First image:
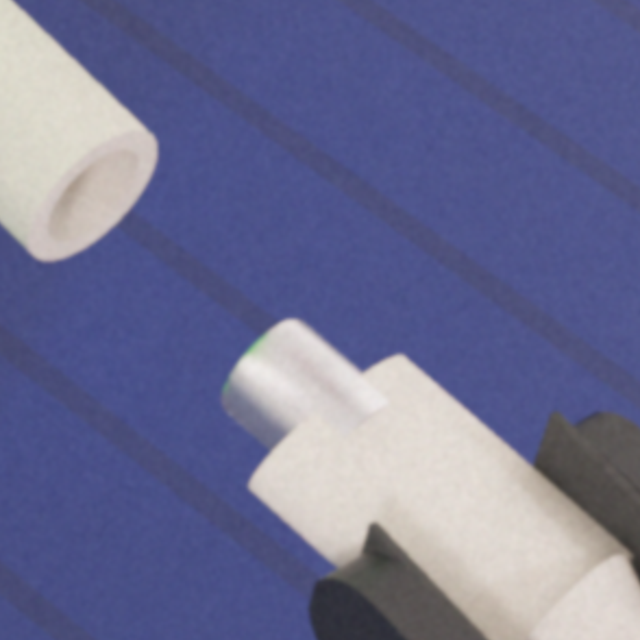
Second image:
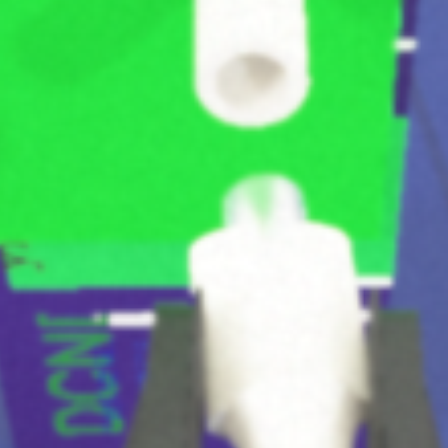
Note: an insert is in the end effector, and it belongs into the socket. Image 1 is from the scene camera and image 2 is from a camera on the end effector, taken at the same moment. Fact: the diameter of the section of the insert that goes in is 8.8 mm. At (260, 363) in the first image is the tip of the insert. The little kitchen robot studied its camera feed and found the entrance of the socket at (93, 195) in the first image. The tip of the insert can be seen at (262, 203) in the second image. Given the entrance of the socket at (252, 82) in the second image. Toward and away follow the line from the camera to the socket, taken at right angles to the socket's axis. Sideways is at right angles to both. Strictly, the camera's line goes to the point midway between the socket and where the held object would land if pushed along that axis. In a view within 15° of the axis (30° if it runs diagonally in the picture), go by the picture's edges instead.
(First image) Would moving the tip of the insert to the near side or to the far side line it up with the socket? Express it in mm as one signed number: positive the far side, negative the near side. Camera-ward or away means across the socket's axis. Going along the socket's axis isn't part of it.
-1.8
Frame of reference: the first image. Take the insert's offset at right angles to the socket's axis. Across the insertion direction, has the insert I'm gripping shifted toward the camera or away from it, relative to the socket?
It has shifted away from the camera.
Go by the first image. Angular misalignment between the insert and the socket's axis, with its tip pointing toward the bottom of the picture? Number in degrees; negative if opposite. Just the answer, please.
3
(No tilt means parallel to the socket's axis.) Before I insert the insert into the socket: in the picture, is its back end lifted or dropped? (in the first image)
Lifted
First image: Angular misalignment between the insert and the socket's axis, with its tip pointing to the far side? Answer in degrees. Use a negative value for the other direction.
-4
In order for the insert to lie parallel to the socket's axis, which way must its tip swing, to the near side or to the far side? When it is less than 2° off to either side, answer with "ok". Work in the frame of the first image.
far side
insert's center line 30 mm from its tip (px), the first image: (565, 632)
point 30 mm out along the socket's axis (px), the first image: (361, 459)
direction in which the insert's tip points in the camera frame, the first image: [-0.68, -0.61, 0.40]
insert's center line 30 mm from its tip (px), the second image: (293, 421)
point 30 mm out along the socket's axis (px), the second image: (257, 268)
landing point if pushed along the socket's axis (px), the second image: (259, 93)
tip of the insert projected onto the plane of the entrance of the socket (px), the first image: (99, 204)
